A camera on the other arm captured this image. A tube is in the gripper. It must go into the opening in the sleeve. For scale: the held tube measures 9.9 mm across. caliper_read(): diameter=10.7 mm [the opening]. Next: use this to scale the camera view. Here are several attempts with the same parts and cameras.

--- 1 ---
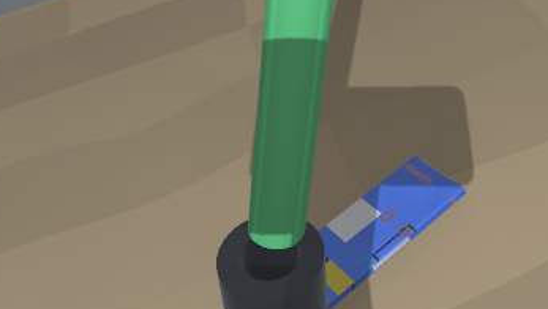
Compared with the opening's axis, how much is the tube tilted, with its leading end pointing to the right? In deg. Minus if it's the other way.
-8.7

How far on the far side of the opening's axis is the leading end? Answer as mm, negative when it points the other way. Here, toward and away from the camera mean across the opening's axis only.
-0.7
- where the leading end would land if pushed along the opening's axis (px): [279, 256]

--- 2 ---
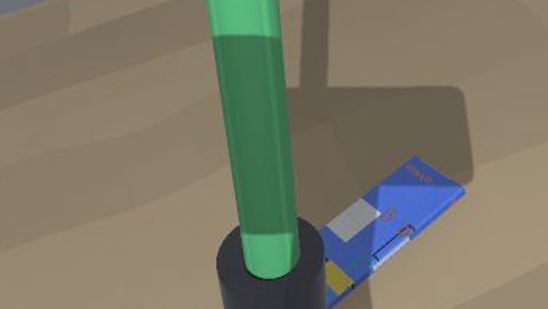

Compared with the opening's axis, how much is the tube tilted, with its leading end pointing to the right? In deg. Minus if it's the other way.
0.0

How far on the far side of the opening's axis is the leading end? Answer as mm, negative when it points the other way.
-0.1
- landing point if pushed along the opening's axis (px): [272, 255]

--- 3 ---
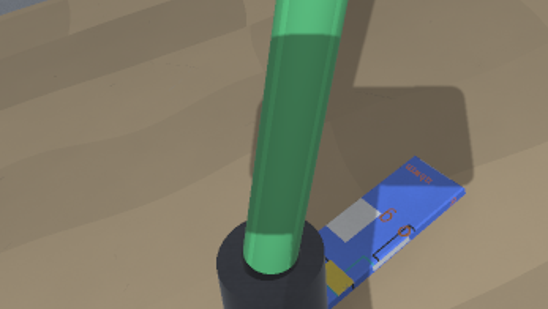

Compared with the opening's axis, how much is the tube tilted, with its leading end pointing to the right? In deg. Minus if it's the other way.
-9.8

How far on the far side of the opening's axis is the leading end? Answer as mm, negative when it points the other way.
0.3
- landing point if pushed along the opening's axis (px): [271, 253]

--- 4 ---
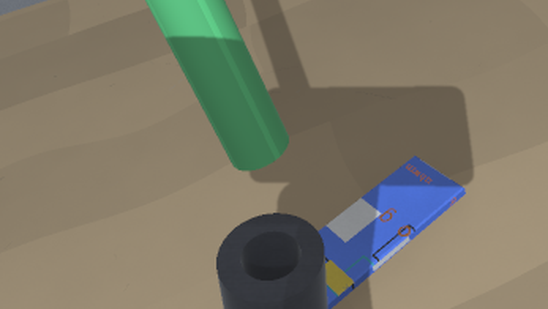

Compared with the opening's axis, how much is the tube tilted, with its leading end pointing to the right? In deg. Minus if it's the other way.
16.2
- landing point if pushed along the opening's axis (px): [272, 255]

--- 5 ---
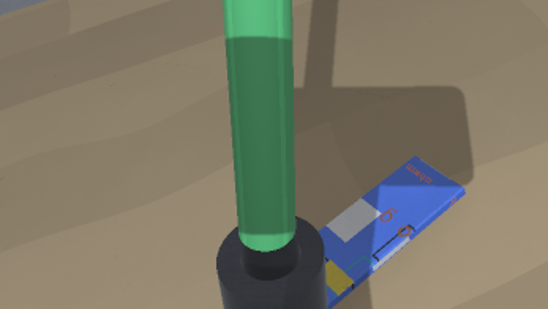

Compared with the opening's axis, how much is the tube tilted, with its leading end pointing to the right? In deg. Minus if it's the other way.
-3.0

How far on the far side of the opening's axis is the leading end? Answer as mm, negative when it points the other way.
-0.2
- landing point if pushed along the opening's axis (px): [270, 256]

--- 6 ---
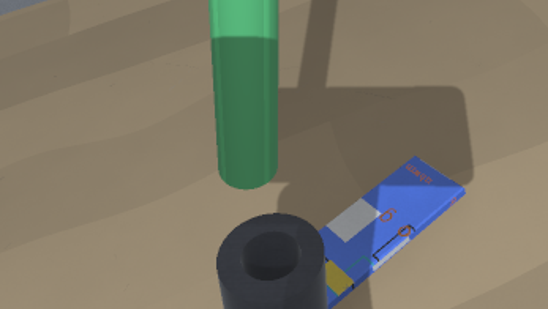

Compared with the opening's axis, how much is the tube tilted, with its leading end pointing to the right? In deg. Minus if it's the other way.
-4.0

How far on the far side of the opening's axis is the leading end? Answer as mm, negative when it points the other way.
3.4
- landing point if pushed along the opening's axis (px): [258, 242]
